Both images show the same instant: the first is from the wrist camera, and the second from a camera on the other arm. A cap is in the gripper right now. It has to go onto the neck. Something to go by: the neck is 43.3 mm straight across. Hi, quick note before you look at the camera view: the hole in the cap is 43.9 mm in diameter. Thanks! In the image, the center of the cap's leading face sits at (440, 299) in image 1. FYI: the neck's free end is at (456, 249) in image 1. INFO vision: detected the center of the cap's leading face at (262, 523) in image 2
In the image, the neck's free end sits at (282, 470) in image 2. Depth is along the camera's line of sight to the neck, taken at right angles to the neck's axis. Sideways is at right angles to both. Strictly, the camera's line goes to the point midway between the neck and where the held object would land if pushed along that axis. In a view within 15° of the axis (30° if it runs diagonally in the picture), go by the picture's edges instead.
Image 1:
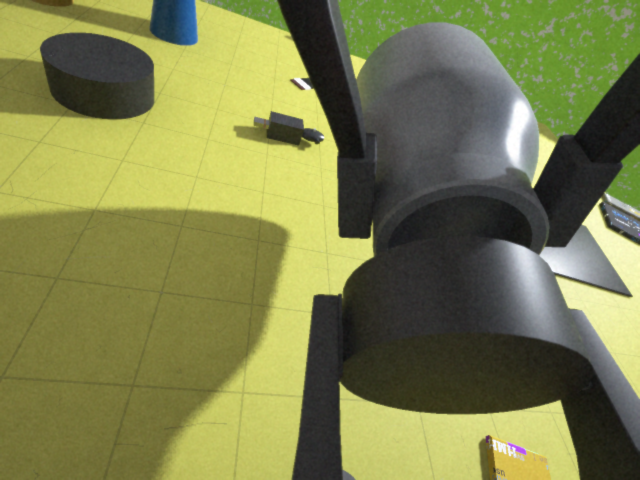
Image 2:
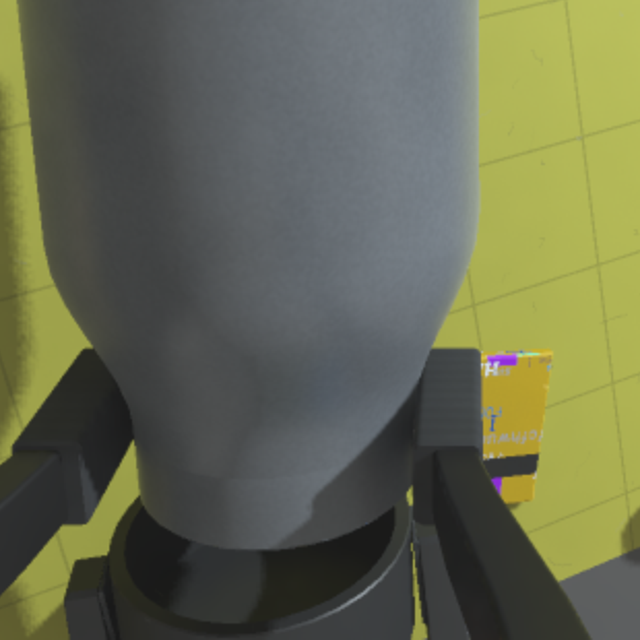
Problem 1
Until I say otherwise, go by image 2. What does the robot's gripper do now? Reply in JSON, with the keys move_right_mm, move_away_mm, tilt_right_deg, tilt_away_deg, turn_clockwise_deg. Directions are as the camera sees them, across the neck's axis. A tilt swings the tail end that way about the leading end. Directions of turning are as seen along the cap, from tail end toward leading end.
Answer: {"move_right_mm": 3.6, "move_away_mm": -5.6, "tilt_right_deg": -2, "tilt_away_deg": -5, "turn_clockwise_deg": 0}
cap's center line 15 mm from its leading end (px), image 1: (450, 359)
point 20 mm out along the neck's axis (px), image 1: (471, 315)
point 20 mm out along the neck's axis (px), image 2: (288, 580)
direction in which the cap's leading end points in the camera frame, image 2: [-0.02, -0.94, -0.33]
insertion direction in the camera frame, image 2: [-0.01, -0.97, -0.25]
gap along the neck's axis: 12.8 mm
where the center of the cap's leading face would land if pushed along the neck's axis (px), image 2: (258, 454)
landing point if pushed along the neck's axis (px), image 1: (434, 260)

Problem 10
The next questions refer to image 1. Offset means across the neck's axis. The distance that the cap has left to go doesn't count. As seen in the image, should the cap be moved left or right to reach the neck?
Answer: Right

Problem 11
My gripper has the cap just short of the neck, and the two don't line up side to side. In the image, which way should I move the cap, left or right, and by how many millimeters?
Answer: Right, 5.9 mm

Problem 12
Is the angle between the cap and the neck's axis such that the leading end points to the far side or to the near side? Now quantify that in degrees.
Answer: 5° to the near side
